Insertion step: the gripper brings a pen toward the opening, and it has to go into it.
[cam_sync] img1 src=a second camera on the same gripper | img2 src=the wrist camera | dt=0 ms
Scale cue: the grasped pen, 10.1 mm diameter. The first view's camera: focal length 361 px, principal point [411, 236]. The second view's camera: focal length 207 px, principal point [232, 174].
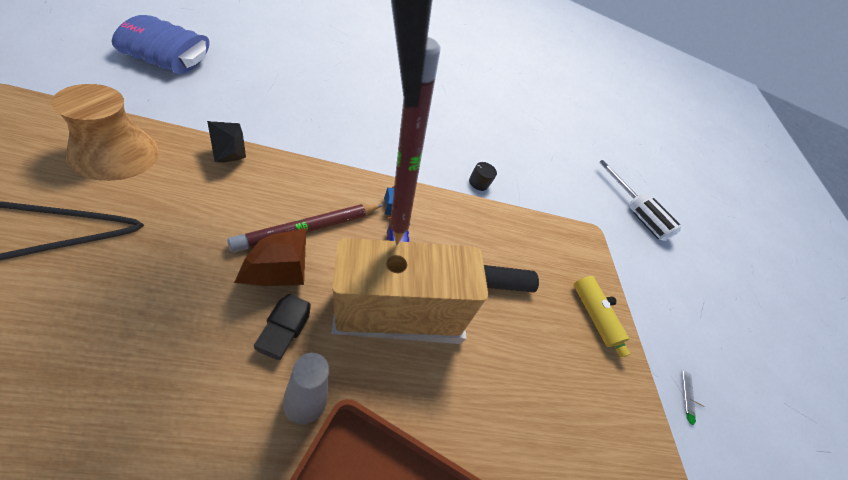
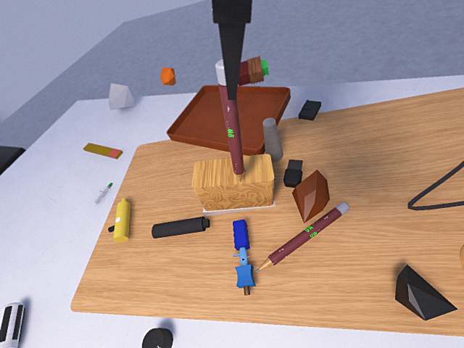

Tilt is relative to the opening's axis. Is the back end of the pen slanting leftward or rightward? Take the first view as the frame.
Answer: It slants leftward.
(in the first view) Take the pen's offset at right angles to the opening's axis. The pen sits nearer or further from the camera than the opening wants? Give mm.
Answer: Further, 12.7 mm.
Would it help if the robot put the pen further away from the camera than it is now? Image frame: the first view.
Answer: No
